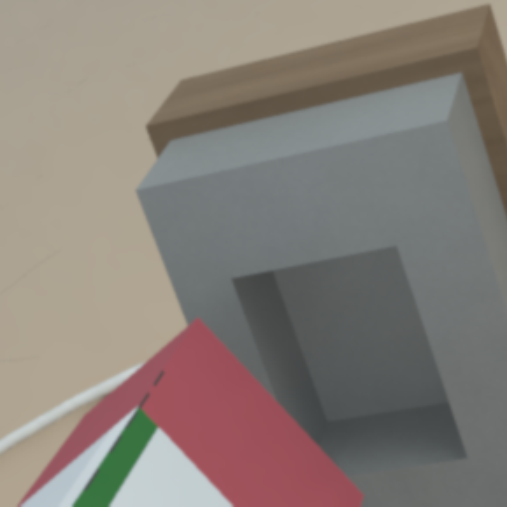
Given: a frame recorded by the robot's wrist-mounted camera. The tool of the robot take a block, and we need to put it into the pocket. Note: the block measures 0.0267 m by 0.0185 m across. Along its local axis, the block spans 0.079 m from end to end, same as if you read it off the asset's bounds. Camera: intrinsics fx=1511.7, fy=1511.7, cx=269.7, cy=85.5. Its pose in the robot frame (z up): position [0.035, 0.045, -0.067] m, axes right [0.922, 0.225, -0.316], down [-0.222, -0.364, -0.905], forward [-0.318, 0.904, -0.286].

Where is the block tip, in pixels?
(222, 454)

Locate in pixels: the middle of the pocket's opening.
(350, 368)

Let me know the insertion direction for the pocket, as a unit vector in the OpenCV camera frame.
[0.22, -0.36, 0.90]

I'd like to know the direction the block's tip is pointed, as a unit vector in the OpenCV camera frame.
[0.20, -0.22, 0.95]

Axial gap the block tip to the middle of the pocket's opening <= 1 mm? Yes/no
no

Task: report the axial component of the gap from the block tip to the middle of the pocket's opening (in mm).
12.4 mm

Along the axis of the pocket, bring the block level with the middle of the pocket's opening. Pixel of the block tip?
(248, 393)

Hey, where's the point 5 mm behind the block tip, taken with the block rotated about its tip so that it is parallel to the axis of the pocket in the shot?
(210, 481)

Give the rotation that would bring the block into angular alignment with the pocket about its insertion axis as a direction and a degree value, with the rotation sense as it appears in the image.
clockwise 27 deg

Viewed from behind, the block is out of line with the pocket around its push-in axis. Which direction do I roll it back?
Clockwise

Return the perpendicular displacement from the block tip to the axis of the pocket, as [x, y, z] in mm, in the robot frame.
[13.1, 0.0, 0.9]

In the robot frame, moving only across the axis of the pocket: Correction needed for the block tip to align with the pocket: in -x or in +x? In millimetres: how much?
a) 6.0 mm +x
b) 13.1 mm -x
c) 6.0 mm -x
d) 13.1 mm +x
d

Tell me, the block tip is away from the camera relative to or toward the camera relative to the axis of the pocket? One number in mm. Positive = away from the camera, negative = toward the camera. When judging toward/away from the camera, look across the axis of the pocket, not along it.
8.5

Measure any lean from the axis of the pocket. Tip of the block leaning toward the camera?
No

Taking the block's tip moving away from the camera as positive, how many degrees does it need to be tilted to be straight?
-9°

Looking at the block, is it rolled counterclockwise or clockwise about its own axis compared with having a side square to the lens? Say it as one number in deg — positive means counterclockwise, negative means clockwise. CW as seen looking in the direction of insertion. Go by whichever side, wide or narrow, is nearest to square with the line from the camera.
-21

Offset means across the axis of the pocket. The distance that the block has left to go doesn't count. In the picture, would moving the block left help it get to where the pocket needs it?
No

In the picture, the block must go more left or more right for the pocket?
More right

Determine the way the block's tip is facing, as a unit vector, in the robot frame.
[-0.07, 0.99, -0.14]

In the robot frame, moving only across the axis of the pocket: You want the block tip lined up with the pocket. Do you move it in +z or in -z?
+z
